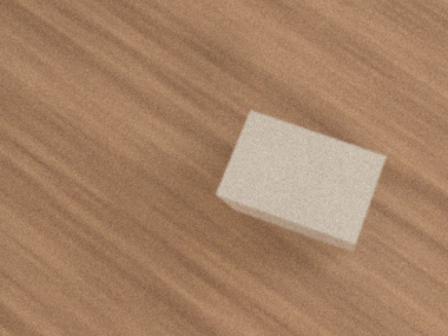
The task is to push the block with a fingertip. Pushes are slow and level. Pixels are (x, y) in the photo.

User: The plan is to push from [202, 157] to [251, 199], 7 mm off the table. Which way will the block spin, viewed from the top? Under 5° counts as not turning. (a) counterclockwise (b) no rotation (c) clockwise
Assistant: a
